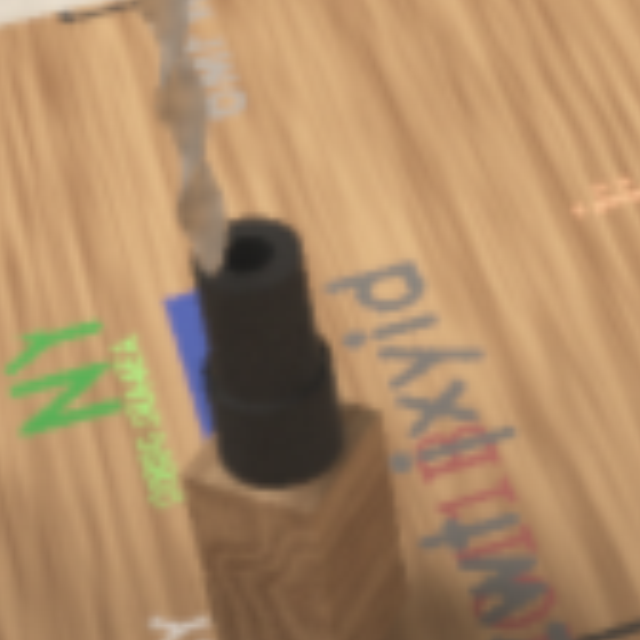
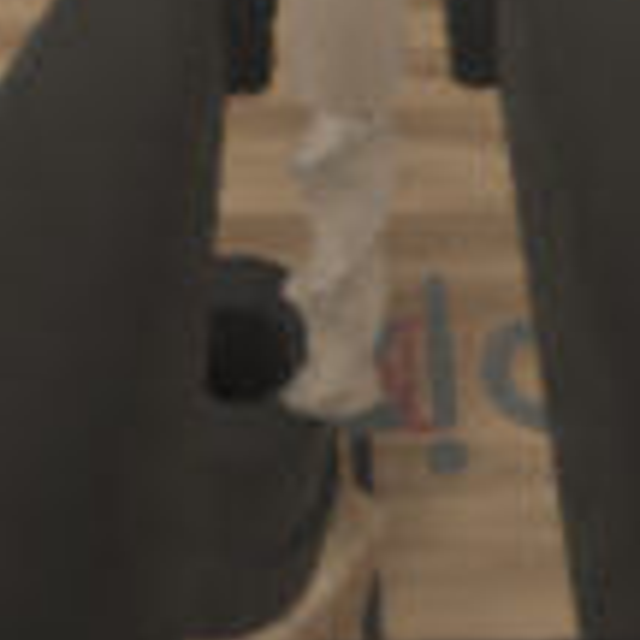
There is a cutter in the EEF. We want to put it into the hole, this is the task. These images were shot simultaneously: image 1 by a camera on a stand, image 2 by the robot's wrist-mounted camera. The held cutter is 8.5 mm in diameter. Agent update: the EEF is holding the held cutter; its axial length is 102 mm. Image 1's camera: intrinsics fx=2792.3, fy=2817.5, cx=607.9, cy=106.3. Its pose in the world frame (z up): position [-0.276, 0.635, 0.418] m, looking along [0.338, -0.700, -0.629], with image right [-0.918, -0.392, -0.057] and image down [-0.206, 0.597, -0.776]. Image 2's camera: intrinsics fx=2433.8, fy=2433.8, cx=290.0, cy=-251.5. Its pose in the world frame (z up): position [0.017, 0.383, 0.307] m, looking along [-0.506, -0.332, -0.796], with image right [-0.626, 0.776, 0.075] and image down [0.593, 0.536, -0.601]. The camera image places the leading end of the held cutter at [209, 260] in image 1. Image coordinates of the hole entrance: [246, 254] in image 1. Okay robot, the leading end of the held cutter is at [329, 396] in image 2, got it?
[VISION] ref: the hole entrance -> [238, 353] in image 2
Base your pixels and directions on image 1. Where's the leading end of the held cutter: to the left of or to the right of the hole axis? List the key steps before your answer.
Leading end at [209, 260], hole at [246, 254]
Gap along the axis ≈ 7.1 mm
Pushed straight in, it lands at [216, 291]
Its miss has a component of 37.1 px left
Scale that way ≈ 5.87 px/mm
Offset = 37.1 / 5.87 = 6.3 mm
=> left

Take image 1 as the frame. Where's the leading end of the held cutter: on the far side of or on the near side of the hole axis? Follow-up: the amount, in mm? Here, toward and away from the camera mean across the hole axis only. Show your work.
Image 1: leading end at [209, 260], hole at [246, 254]
Image 2: leading end at [329, 396], hole at [238, 353]
Let g be the gap along the axis, d the offset away from image 1's camera, and s the offset to the right in image 1
s ≈ -6.3 mm
In image 1 it looks 0.2 mm out along the axis: 0.76 g + 0.66 d + 0.01 s = 0.2
In image 2 it looks 8.4 mm across the axis (right is positive): -1.0 d - 0.08 s = 8.4
Solving: g = 7.2 mm, d = -7.9 mm
=> 7.9 mm to the near side

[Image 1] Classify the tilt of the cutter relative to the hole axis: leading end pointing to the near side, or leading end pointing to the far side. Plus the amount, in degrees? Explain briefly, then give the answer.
Leading end at [209, 260]
50 mm back along its center line: [164, 10]
If it were straight, that would be at [163, 23]
The difference has a component of 13.2 px to the far side
At about 3.74 px/mm, that's 13.2 / 3.74 = 3.5 mm
Its rear end leans asin(3.5 / 50) = 4° that way, so its leading end points to the near side
=> 4 degrees to the near side
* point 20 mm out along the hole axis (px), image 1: [230, 165]
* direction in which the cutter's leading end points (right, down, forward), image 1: [0.06, 0.82, 0.57]
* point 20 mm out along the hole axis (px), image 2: [252, 258]
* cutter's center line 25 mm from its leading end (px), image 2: [335, 268]
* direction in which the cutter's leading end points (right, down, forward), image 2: [0.00, 0.61, 0.79]
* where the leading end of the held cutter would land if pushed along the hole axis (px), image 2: [322, 427]

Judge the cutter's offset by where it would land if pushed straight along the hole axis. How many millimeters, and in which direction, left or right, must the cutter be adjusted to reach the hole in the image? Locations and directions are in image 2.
8.6 mm, left

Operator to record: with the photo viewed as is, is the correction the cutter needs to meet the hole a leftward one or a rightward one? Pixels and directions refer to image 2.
Leftward

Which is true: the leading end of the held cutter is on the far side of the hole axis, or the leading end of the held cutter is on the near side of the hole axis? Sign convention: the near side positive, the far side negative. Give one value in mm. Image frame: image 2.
+5.3
